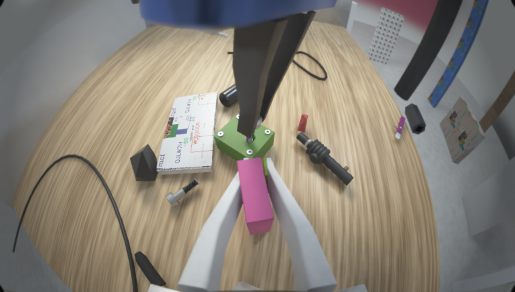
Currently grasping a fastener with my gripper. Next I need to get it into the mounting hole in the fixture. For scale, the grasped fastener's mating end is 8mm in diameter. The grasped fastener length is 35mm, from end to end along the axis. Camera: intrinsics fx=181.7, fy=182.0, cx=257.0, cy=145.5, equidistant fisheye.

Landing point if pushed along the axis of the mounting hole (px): (248, 140)
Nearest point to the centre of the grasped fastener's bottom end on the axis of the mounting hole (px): (250, 137)

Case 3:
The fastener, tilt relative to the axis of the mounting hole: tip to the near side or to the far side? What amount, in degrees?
Unclear from this view: somewhere between 11 degrees to the near side and 37 degrees to the far side. A closer look or another angle would help.
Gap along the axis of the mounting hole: 0.8 mm

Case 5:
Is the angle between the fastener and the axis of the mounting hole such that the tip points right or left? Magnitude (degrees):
Unclear from this view: probably between 38 degrees left and 10 degrees right. A closer look or another angle would help.
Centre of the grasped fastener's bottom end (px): (248, 139)
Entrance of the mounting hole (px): (250, 137)
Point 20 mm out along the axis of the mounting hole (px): (249, 124)

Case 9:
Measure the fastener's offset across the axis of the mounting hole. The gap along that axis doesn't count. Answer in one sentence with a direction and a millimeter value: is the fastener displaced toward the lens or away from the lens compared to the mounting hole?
It is displaced 3.1 mm toward the lens.

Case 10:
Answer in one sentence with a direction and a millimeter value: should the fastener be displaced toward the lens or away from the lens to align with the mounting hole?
It should be displaced 3.1 mm away from the lens.
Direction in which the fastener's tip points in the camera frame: [-0.16, 0.49, 0.86]

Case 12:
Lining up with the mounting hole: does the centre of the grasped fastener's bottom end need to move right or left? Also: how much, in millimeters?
2.1 mm right
